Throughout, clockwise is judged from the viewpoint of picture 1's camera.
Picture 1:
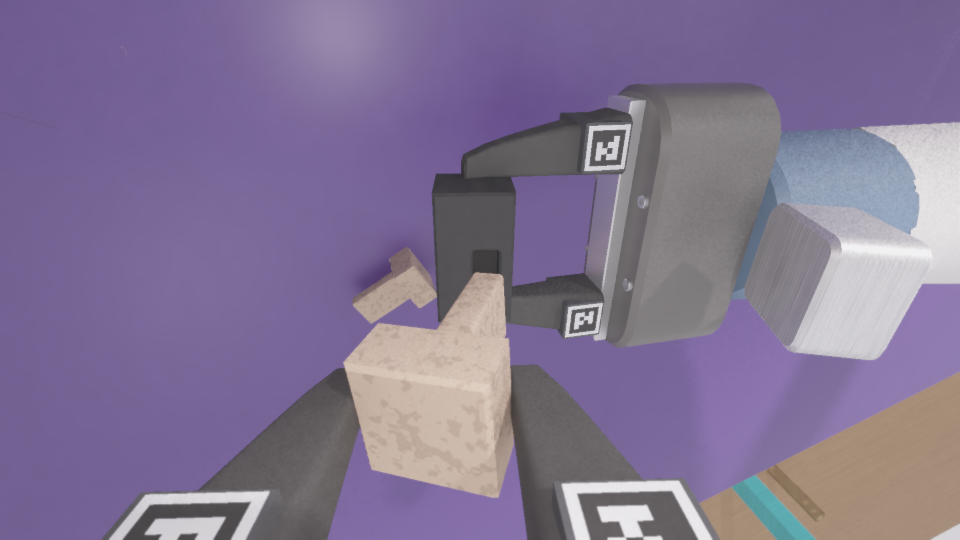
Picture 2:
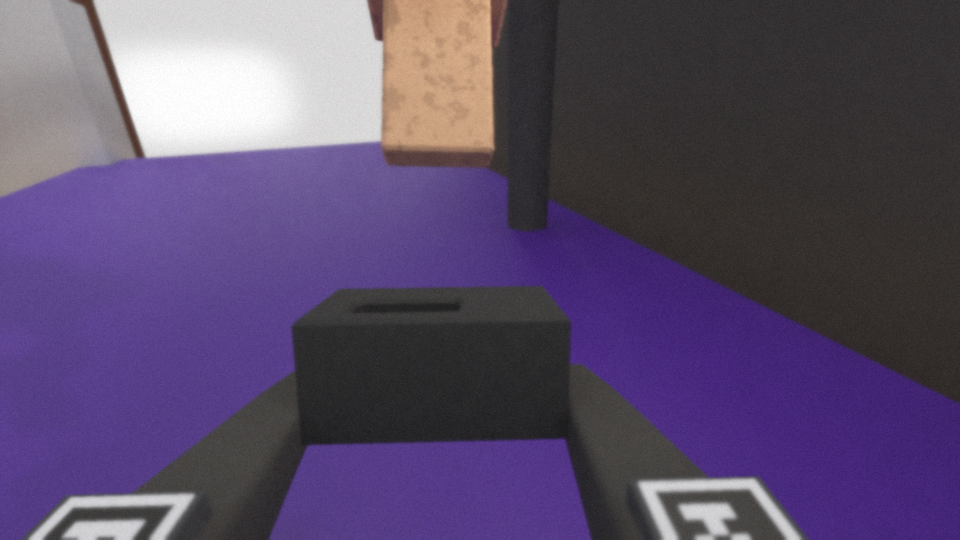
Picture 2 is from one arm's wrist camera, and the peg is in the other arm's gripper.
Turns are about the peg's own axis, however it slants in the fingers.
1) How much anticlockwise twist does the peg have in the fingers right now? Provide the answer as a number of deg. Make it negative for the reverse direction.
4
